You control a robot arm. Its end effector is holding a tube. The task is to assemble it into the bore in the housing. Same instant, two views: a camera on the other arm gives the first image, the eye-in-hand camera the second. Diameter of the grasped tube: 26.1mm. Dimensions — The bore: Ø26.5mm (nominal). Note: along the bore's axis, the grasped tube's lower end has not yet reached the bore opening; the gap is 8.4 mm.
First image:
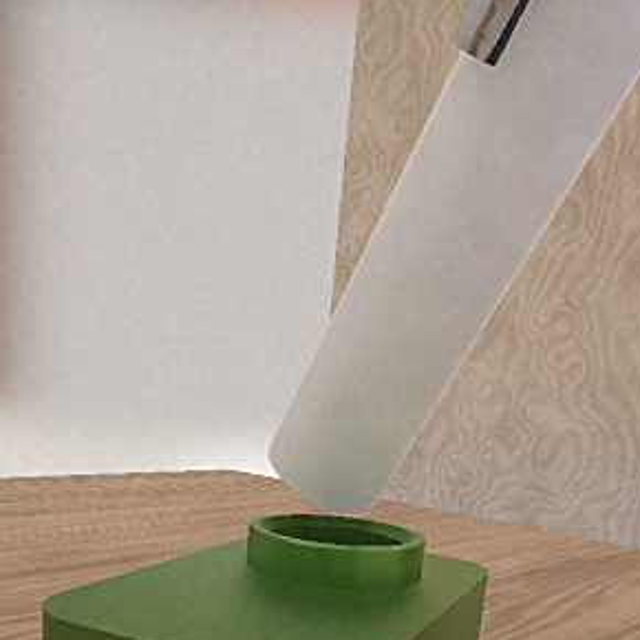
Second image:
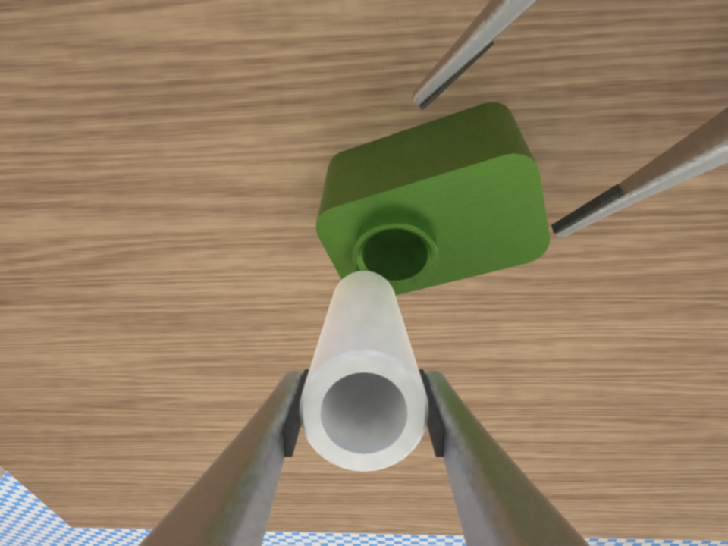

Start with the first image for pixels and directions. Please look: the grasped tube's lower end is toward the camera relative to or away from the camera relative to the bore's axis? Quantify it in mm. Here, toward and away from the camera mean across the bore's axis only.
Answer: 20.0 mm away

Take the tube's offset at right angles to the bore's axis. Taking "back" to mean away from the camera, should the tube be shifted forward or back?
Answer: forward

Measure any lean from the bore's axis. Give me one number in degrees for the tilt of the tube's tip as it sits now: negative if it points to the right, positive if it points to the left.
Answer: +21°

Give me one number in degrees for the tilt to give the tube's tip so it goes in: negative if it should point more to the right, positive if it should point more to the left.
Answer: -21°

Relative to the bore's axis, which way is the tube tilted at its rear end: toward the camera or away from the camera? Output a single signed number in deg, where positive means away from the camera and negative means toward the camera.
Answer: -24

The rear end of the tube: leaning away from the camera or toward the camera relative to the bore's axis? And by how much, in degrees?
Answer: 24° toward
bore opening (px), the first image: [336, 529]
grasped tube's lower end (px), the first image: [323, 472]
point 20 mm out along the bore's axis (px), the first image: [347, 424]
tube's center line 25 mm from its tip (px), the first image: [377, 374]
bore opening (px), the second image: [395, 259]
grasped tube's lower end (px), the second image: [364, 302]
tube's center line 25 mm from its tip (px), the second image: [364, 317]
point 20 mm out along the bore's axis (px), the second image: [395, 293]
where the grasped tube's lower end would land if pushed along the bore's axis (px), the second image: [364, 288]
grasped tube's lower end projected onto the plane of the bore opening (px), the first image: [320, 511]
